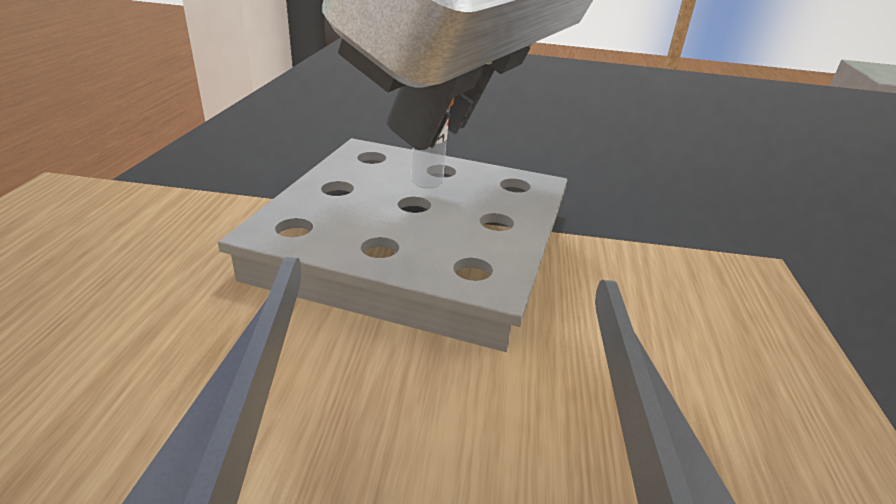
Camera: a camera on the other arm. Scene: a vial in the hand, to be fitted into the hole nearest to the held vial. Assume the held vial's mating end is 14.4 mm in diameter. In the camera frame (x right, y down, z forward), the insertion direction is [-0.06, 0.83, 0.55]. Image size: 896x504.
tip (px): (427, 181)
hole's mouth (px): (414, 204)
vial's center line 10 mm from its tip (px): (428, 161)
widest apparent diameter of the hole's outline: 34 px
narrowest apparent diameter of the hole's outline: 16 px
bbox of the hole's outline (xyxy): [397, 196, 431, 212]
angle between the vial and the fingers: 21 degrees
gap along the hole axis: 9.3 mm
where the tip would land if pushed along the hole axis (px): (426, 199)
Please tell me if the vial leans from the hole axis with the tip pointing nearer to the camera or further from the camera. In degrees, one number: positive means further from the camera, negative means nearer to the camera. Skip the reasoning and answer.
3
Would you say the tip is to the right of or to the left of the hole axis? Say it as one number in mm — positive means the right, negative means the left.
5.4
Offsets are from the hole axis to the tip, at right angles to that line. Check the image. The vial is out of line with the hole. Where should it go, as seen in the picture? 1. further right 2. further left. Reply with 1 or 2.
2
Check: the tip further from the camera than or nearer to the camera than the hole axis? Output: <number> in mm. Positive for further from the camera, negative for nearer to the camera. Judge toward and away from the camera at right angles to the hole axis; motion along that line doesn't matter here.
5.1
